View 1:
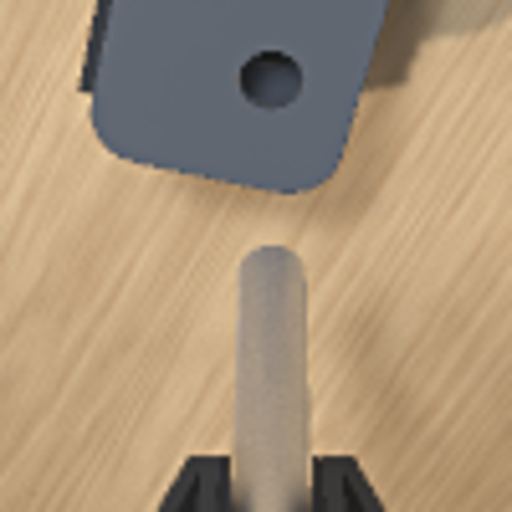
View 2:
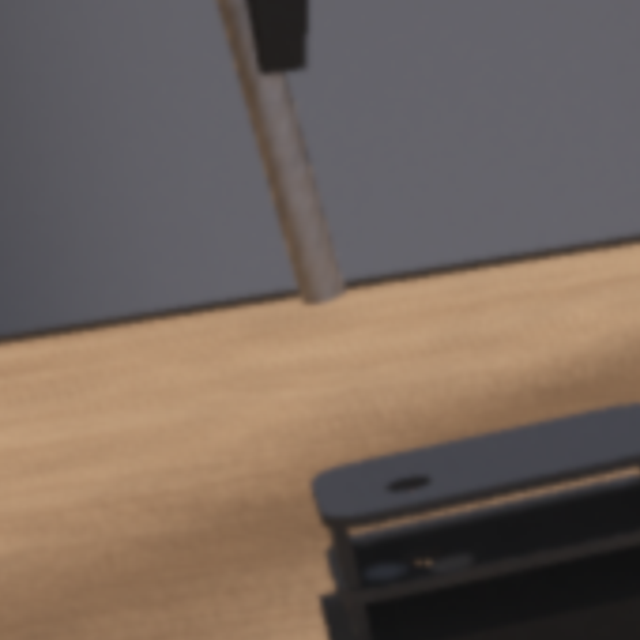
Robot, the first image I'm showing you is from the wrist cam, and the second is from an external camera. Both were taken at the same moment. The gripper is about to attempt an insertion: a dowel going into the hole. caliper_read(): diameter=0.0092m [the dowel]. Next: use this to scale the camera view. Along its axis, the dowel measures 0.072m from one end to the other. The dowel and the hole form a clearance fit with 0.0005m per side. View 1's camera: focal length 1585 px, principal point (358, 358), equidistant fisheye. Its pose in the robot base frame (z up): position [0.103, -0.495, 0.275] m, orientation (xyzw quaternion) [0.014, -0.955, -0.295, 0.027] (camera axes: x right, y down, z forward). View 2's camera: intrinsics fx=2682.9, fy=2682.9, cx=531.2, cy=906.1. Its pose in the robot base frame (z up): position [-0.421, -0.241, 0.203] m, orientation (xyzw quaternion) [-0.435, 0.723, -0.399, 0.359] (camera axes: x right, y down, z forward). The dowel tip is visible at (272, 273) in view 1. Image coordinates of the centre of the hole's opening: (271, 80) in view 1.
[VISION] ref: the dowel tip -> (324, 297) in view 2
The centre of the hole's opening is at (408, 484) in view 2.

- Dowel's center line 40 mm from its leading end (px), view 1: (271, 472)
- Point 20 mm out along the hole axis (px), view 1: (270, 137)
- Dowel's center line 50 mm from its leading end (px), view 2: (253, 46)
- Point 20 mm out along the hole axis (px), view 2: (389, 390)
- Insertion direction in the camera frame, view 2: [0.17, 0.89, 0.42]
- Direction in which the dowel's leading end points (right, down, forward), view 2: [0.24, 0.87, 0.44]
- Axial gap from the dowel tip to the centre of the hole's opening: 4.2 cm
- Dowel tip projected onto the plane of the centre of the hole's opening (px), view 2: (365, 496)
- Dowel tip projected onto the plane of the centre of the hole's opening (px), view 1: (273, 136)
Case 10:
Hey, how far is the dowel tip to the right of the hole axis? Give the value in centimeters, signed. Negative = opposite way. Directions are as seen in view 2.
-0.9
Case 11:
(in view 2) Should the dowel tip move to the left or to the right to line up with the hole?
Right
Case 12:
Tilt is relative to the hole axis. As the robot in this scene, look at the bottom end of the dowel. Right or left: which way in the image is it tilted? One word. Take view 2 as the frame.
right
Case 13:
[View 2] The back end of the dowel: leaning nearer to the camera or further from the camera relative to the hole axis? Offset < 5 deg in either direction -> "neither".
neither
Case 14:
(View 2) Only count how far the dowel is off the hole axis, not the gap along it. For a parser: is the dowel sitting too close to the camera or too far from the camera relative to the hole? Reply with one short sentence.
It is too close to the camera.
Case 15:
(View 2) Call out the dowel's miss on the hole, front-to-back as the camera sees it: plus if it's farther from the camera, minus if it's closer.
-3 mm
